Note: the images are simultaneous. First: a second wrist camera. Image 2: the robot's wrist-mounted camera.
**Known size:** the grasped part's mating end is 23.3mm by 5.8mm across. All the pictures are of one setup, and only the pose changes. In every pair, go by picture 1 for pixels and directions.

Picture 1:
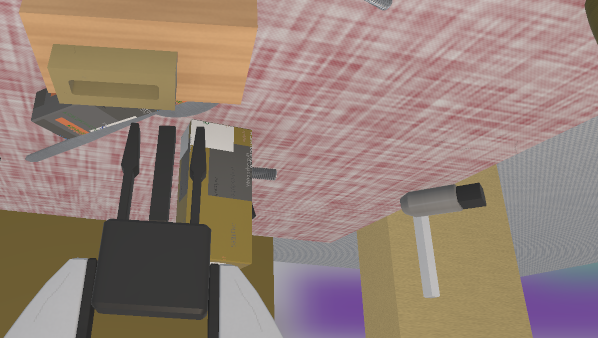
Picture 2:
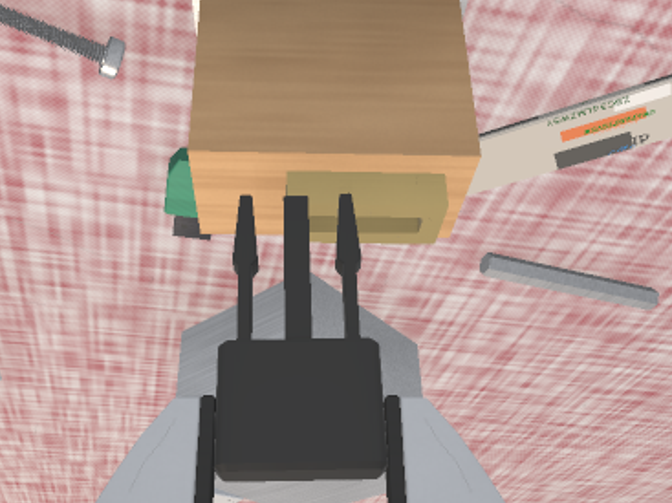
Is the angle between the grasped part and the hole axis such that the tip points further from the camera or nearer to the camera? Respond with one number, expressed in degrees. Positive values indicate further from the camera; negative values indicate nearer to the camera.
0
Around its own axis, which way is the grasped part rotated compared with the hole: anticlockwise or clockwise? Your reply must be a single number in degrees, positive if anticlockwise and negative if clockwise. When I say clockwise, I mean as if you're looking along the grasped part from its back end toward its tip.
2
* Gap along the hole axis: 3.3 mm

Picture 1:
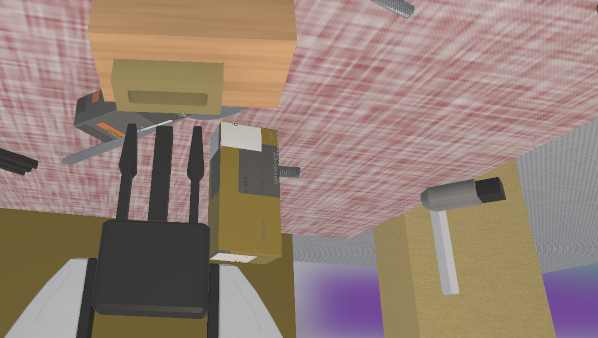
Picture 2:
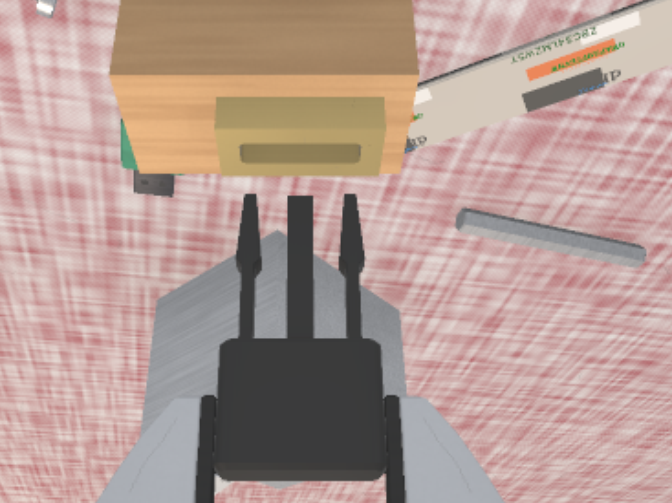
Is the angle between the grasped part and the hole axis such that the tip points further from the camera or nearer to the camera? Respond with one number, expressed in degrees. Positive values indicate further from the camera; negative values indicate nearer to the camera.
0
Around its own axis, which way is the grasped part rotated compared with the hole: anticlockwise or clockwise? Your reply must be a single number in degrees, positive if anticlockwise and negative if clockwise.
0
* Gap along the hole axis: 11.5 mm
